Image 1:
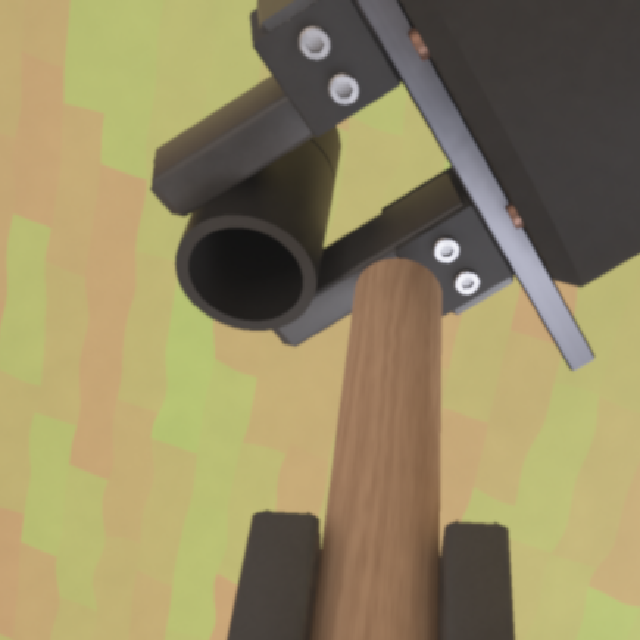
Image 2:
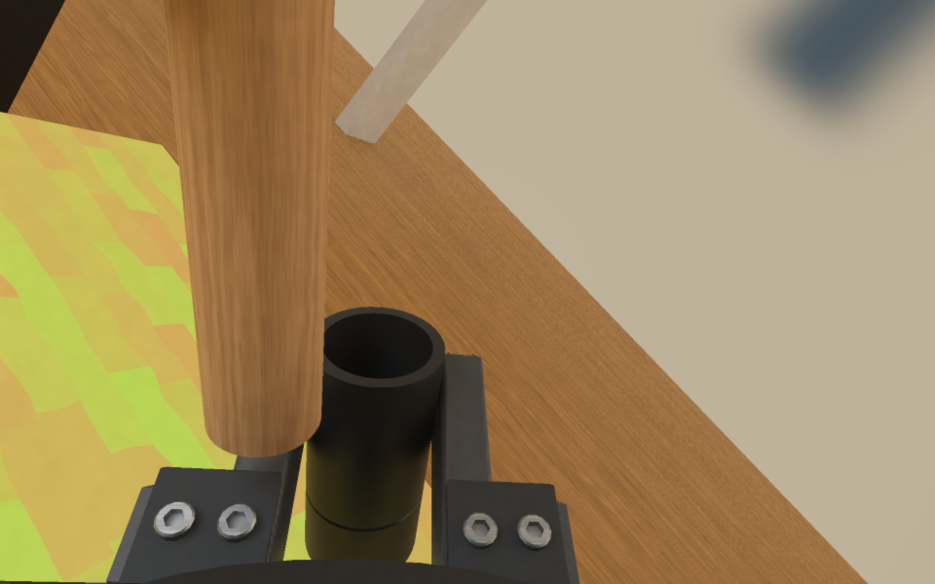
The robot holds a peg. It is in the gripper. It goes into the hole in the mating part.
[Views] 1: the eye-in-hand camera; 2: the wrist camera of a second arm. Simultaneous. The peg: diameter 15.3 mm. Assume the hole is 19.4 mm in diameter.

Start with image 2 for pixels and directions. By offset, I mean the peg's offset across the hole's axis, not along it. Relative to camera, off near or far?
Near
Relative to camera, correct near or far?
Far
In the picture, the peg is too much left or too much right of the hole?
Too much left
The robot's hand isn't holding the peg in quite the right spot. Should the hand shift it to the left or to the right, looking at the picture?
It should shift it to the right.
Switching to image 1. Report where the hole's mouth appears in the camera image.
(246, 276)
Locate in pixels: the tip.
(398, 295)
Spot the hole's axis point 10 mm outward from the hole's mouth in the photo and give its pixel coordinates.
(236, 310)
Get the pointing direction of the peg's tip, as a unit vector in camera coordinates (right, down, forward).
[-0.06, -0.70, 0.71]
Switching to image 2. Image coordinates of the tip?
(264, 416)
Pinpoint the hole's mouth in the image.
(378, 343)
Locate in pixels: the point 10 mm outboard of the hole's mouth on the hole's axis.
(382, 294)
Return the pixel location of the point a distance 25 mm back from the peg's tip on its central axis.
(259, 256)
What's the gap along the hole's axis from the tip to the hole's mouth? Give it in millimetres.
2.0 mm
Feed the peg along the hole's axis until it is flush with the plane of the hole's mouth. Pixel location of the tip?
(265, 426)
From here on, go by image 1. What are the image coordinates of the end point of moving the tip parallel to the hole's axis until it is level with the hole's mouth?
(399, 289)
